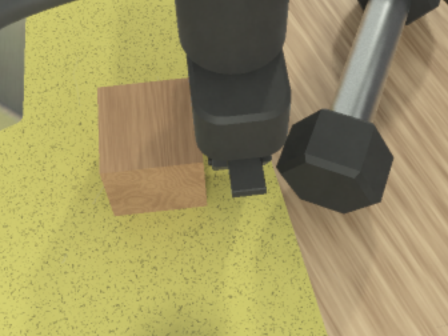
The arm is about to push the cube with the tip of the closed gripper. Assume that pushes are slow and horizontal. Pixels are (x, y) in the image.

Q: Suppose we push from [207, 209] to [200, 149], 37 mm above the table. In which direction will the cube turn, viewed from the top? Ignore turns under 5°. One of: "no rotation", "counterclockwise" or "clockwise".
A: counterclockwise

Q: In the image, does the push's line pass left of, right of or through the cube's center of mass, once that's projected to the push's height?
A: Right of it

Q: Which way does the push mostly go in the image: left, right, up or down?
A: up
